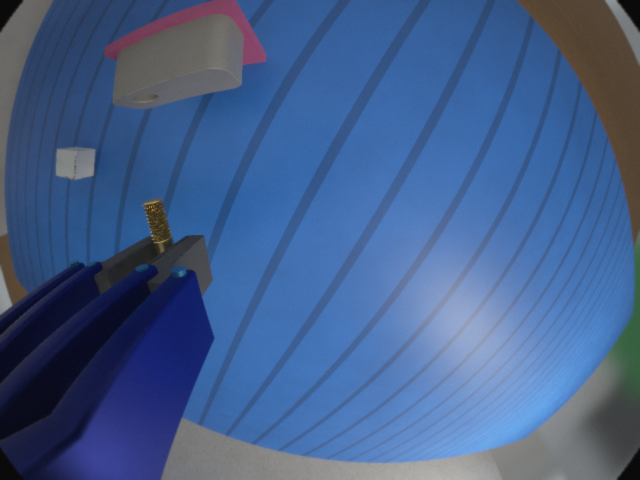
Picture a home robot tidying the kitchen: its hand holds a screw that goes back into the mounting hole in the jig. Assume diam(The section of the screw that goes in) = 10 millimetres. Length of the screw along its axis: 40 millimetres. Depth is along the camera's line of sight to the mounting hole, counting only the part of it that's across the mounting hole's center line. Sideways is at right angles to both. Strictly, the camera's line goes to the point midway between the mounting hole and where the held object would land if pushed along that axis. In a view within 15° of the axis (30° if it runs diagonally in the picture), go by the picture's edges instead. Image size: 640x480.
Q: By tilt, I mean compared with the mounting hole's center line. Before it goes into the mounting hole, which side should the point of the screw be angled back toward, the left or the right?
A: It should be angled back toward the right.

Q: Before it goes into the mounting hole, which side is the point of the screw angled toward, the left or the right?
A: It's angled toward the left.

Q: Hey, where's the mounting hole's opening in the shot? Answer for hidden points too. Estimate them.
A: (145, 98)

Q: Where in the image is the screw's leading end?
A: (152, 200)

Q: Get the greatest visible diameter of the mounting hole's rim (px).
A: 25

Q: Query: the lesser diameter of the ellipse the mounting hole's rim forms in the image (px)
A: 7

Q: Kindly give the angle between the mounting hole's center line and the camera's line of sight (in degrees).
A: 73

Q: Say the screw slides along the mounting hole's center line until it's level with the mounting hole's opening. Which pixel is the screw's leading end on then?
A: (147, 99)
